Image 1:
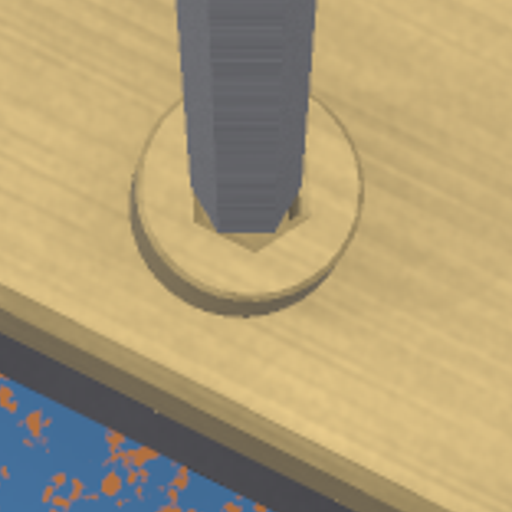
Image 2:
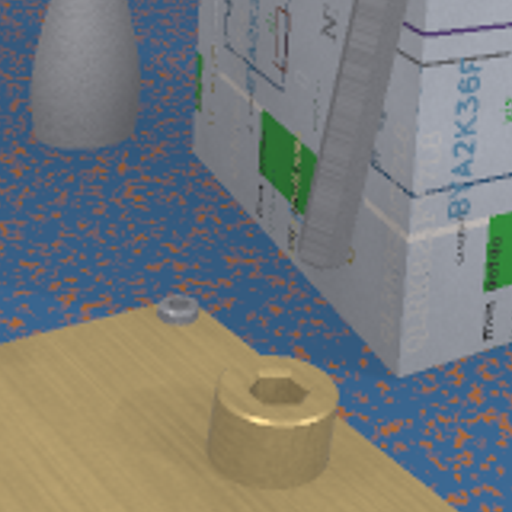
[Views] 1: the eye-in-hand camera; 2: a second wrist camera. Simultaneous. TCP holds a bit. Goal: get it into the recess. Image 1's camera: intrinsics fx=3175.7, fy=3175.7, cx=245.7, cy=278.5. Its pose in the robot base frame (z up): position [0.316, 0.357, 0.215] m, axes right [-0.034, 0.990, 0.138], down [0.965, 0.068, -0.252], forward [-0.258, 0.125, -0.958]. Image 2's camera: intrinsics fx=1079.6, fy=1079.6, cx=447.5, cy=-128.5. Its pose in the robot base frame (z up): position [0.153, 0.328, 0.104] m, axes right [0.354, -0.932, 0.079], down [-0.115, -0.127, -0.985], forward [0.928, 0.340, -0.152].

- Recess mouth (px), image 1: x=250, y=186
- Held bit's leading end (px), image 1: x=246, y=187
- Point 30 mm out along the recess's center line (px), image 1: x=298, y=90
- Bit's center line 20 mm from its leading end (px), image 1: x=246, y=105
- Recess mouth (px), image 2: x=278, y=386
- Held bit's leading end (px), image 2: x=320, y=257
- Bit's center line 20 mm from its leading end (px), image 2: x=357, y=101
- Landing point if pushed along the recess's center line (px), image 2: x=300, y=380
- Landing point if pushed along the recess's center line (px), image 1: x=225, y=230

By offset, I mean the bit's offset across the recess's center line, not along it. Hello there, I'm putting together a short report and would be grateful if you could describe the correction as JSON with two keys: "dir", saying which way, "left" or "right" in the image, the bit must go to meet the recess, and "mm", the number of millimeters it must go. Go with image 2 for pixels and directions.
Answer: {"dir": "left", "mm": 2.5}

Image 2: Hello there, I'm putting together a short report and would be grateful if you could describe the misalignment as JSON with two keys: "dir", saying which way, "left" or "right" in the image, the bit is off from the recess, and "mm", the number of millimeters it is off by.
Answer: {"dir": "right", "mm": 2.5}

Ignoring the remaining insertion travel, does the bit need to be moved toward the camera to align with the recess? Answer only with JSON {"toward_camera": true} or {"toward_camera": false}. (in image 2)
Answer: {"toward_camera": true}

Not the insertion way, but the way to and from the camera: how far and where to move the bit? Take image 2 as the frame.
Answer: 2.1 mm closer to the camera

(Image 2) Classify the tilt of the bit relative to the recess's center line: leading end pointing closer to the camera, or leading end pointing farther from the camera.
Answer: Farther
